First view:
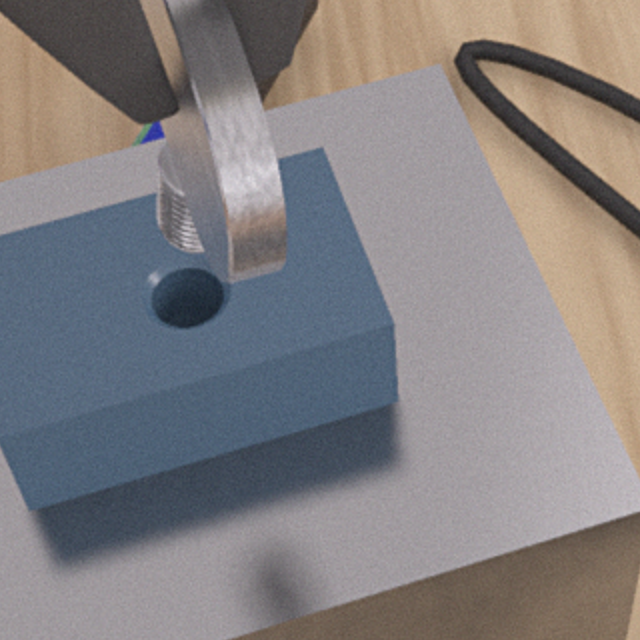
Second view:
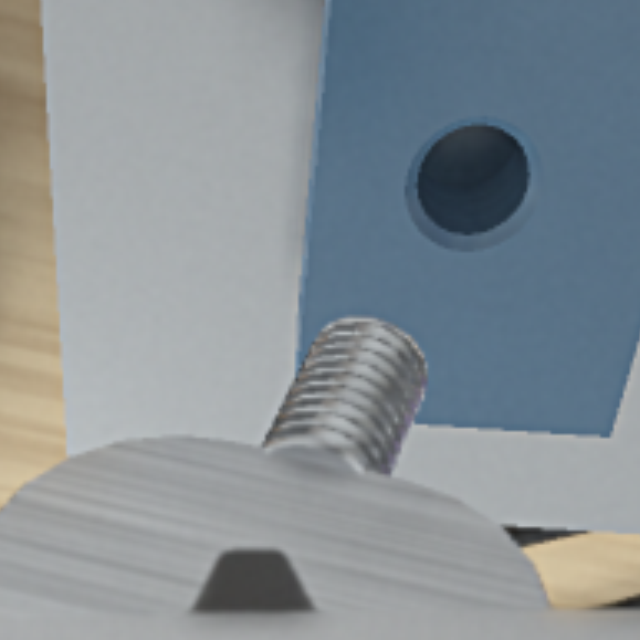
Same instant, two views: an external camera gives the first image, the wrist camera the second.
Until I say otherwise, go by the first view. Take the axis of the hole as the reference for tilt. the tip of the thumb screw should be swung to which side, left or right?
right
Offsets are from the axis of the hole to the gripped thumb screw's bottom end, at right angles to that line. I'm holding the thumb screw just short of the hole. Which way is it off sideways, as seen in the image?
Right.
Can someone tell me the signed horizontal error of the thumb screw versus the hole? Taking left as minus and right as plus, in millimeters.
+3.4 mm
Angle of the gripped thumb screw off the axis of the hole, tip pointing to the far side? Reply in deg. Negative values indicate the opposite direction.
15
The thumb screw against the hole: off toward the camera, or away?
toward the camera
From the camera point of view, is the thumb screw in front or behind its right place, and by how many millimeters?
In front, 9.5 mm
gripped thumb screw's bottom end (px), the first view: [196, 218]
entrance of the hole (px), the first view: [186, 292]
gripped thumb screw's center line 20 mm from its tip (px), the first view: [201, 143]
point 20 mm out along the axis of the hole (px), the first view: [165, 202]
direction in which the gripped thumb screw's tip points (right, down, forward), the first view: [-0.11, 0.38, 0.92]
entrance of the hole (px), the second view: [473, 186]
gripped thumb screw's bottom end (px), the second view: [368, 368]
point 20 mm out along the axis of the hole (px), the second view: [491, 297]
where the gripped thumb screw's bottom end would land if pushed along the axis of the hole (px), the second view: [363, 207]
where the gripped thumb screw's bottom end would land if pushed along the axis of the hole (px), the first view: [222, 342]
